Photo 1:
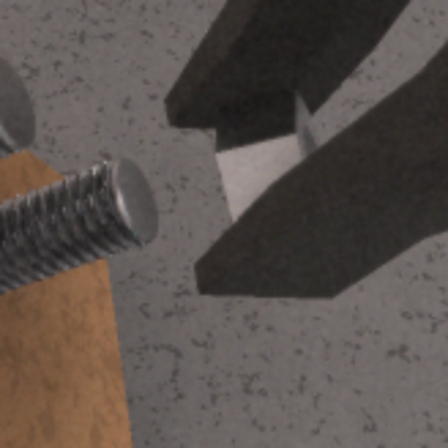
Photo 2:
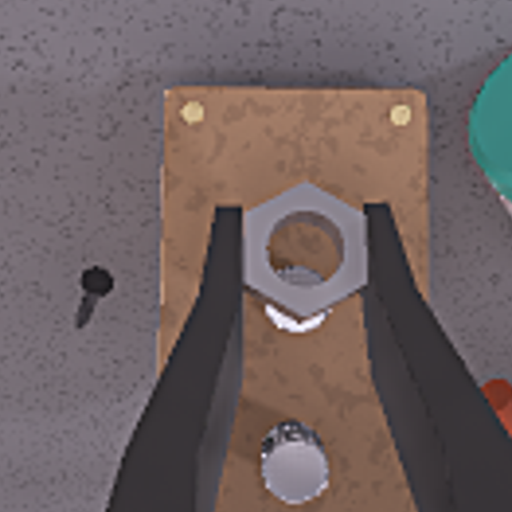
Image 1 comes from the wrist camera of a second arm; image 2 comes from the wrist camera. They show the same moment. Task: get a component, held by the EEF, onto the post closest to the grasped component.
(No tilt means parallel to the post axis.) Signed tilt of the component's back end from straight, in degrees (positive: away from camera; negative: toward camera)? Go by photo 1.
+7.0°
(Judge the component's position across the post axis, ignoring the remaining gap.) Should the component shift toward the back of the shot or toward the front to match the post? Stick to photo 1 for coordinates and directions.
Toward the front
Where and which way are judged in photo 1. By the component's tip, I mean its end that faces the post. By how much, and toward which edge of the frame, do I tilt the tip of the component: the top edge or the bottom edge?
6.5° toward the bottom edge
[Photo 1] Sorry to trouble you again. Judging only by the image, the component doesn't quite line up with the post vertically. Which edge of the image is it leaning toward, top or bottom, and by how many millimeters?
Bottom, 3.5 mm
